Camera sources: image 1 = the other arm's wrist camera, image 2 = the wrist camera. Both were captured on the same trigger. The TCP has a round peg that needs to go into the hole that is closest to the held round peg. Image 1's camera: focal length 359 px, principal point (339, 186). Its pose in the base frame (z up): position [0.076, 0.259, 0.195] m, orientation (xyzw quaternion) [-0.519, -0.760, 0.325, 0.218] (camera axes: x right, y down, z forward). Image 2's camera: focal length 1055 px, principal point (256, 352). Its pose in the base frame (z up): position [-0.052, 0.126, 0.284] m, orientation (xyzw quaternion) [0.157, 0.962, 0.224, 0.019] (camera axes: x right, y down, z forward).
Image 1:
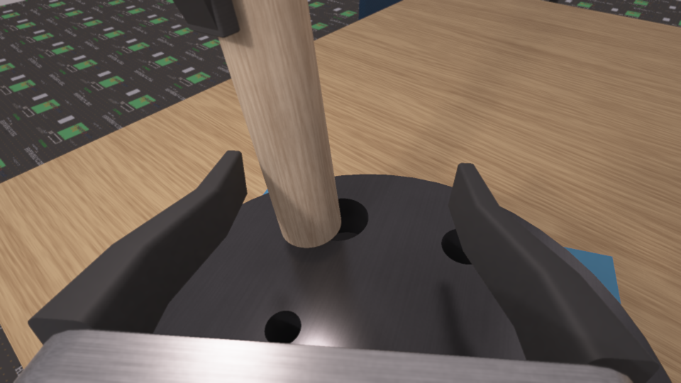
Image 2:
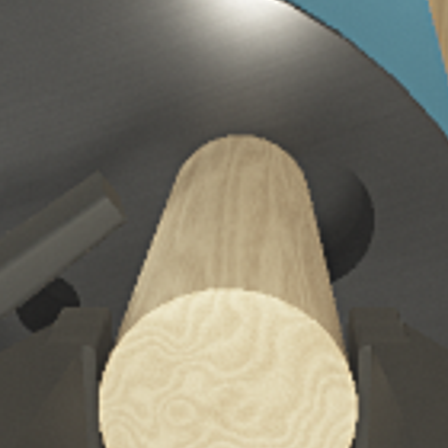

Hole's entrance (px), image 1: (339, 218)
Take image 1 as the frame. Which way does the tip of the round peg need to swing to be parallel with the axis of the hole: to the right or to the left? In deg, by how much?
0.0°
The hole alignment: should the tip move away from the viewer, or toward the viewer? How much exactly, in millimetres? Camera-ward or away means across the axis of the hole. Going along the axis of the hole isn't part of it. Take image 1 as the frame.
6 mm away
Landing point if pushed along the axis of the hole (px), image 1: (313, 231)
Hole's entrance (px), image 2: (307, 222)
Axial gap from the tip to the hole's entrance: 6 mm
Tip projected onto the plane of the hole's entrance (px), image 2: (241, 199)
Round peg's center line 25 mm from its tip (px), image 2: (239, 230)
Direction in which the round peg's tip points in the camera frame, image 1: [0.11, 0.74, 0.66]
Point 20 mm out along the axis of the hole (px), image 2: (311, 243)
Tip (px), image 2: (240, 205)
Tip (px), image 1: (311, 223)
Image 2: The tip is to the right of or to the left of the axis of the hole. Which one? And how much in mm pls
16 mm left
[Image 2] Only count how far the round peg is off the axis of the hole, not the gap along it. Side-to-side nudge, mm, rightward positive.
16 mm
